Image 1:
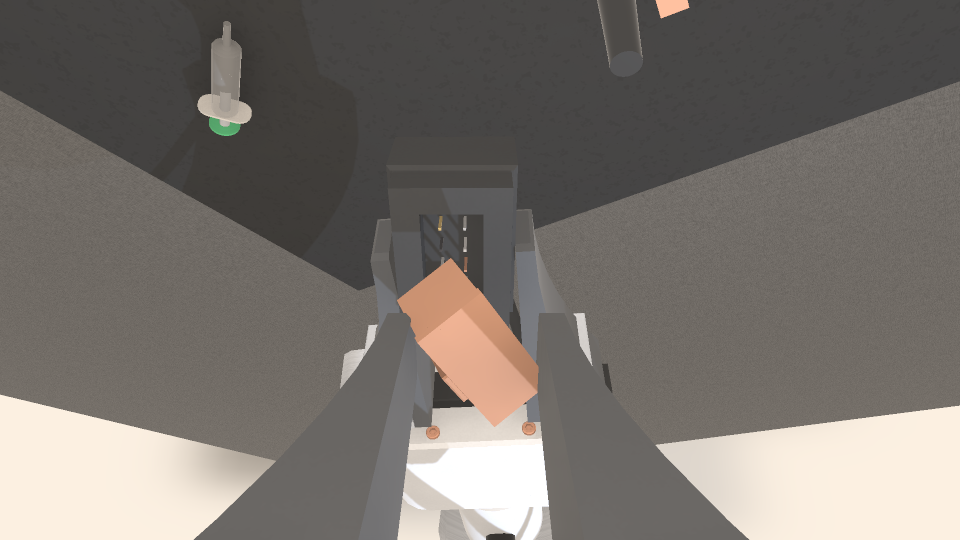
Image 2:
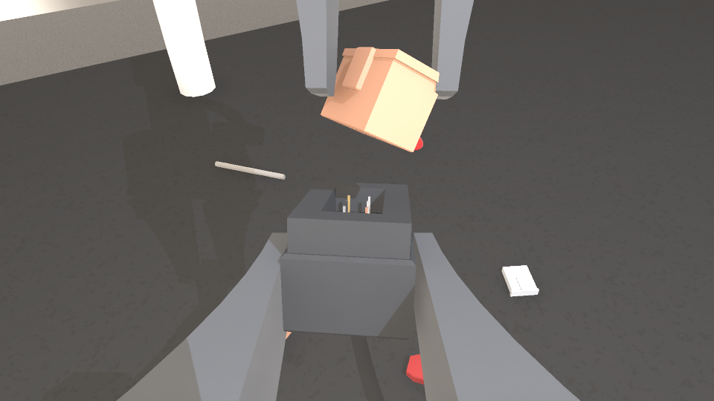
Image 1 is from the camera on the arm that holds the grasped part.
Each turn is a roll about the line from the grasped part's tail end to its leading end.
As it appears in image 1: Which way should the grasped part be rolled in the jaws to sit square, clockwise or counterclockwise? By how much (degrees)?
33 deg clockwise
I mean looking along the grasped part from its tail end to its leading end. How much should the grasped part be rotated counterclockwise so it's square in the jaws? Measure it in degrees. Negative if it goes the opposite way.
-33
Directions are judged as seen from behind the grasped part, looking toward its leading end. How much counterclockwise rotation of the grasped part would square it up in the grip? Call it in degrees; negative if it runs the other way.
-33
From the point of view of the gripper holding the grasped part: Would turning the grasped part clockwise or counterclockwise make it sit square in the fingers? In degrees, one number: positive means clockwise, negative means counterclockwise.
+33
